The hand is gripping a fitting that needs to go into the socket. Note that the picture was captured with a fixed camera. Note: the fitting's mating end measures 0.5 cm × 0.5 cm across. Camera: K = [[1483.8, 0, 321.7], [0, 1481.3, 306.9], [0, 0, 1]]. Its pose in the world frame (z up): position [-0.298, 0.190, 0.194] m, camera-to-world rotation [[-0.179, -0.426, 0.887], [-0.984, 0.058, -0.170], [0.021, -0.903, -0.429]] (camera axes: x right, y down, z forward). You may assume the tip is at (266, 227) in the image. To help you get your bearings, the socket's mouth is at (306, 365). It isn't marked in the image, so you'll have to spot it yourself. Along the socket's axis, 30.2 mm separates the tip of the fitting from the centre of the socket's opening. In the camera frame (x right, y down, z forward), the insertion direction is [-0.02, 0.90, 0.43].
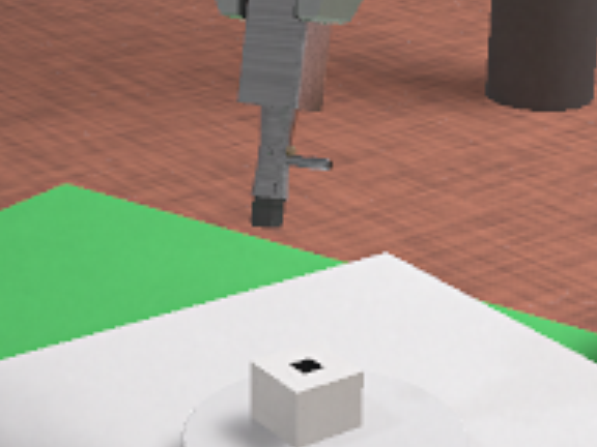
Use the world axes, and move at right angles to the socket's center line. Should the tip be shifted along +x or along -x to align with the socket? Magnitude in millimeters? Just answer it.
6.6 mm -x
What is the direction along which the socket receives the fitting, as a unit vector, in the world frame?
[0.00, 0.00, -1.00]
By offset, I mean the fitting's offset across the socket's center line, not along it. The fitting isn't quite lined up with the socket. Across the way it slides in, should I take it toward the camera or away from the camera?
toward
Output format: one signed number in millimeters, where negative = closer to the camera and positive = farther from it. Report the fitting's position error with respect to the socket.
5.2
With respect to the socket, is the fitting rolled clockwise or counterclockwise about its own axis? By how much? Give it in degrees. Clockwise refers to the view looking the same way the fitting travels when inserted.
Unclear from this view: somewhere between 10° clockwise and 51° counterclockwise. I'd look again from closer, or from another side.
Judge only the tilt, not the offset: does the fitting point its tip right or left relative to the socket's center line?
Left
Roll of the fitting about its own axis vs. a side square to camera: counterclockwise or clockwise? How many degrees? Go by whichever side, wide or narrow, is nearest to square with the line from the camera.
Unclear from this view: somewhere between 58° clockwise and 3° counterclockwise. I'd look again from closer, or from another side.
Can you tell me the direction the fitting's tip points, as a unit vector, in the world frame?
[-0.30, 0.15, -0.94]
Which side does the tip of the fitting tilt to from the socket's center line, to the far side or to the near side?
Near side
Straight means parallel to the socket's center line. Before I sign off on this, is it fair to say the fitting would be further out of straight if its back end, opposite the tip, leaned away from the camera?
Yes
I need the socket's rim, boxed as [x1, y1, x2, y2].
[288, 357, 325, 374]
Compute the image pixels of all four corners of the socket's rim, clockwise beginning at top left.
(288, 364), (309, 357), (325, 367), (303, 374)
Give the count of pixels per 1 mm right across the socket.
4.6
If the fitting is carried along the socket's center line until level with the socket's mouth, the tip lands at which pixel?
(265, 354)
